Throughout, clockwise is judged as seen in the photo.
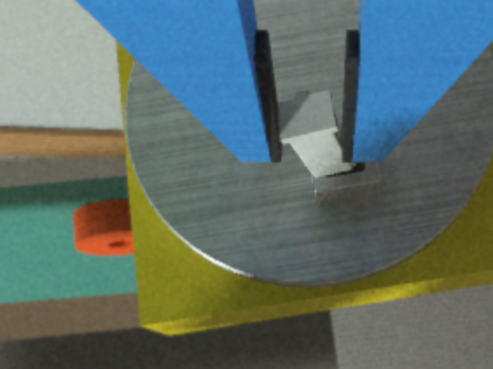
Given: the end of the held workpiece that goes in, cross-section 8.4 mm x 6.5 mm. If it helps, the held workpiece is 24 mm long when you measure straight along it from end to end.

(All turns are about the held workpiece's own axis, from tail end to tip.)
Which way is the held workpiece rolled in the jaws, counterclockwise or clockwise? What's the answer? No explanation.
counterclockwise
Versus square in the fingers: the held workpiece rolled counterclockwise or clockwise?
counterclockwise
